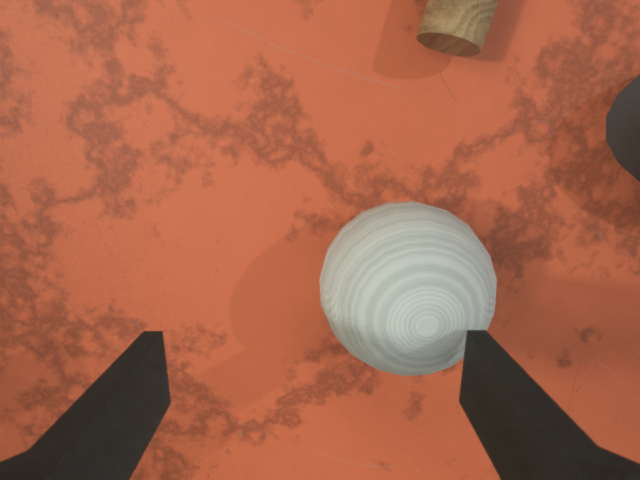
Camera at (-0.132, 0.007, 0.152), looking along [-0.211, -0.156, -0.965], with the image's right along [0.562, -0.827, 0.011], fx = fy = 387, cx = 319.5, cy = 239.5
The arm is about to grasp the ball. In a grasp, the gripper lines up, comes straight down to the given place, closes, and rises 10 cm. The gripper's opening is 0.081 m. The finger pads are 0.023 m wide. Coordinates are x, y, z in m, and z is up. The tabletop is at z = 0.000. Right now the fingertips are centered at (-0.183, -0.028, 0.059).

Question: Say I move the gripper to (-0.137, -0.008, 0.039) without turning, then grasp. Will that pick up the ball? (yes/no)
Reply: no

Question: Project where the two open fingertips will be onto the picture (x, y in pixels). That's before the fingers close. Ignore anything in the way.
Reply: (206, 180) and (485, 180)

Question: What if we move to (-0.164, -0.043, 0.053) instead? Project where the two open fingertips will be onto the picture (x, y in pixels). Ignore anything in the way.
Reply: (254, 336) and (538, 335)
